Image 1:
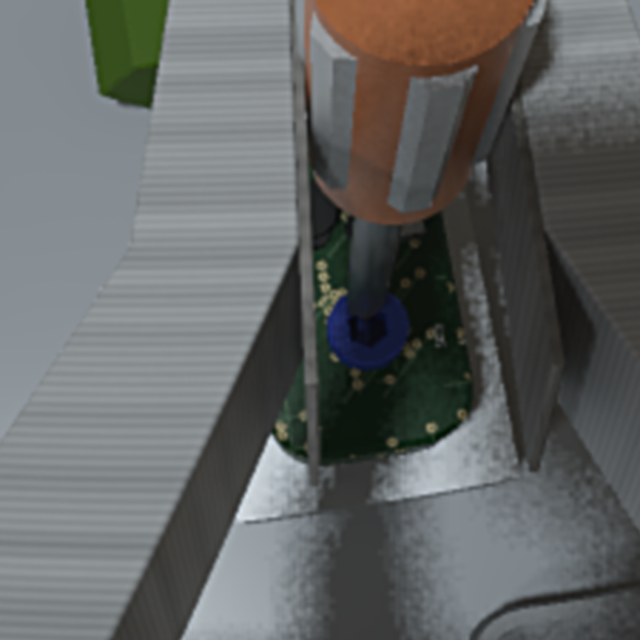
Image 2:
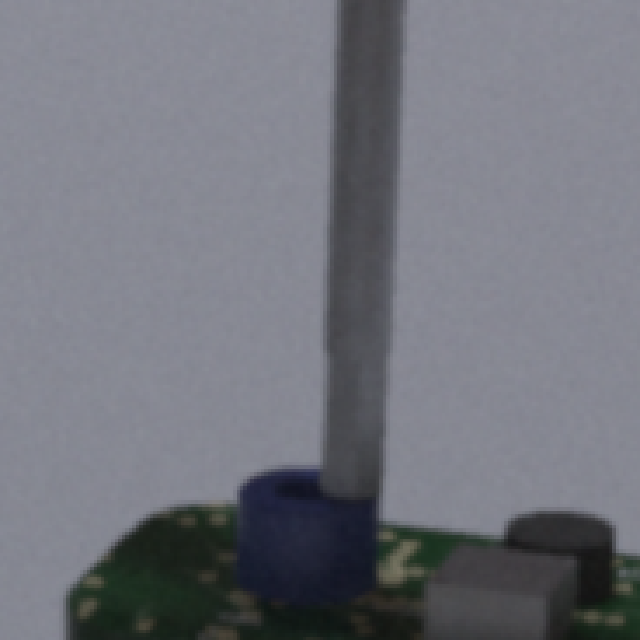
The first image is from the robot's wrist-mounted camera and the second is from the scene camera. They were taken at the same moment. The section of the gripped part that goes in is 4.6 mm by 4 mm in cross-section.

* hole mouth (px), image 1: (368, 325)
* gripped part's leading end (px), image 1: (364, 302)
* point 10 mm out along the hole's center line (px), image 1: (371, 314)
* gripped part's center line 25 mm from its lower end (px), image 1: (371, 263)
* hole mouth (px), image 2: (309, 488)
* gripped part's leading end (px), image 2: (351, 491)
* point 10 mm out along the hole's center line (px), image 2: (312, 347)
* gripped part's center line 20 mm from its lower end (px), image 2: (363, 206)
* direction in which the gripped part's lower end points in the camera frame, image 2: [-0.02, 0.95, 0.32]
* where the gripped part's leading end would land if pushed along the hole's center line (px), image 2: (351, 493)
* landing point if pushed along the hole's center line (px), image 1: (364, 302)
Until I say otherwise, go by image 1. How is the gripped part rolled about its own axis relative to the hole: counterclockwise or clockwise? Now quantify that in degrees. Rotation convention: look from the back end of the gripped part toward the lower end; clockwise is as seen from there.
6 degrees clockwise
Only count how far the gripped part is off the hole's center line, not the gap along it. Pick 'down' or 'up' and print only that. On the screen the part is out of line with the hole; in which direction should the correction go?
down
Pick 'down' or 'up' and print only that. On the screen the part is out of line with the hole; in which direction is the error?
up
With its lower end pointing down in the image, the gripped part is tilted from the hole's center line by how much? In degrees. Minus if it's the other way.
1
